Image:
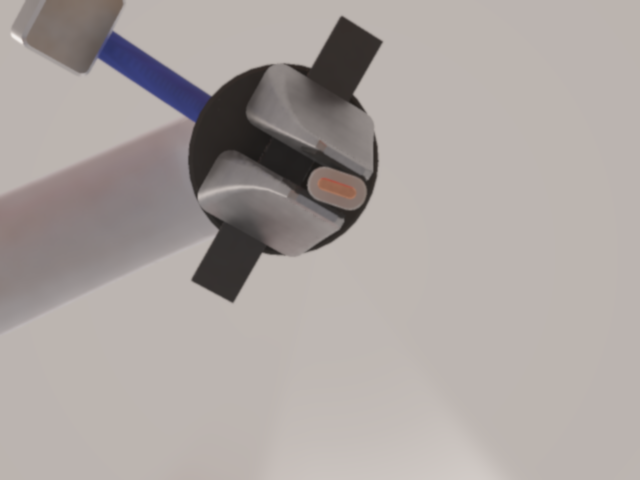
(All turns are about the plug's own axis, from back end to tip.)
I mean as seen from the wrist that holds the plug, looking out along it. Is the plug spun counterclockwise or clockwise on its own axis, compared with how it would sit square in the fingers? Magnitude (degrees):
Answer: 11.5 deg clockwise
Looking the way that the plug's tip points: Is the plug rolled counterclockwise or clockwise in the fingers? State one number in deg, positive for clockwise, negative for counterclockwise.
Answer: 11.5
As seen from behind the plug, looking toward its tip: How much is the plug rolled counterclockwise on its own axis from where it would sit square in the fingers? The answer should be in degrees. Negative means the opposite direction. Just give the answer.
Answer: -11.5
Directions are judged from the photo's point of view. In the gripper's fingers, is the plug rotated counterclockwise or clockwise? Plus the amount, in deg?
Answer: 11.5 deg counterclockwise
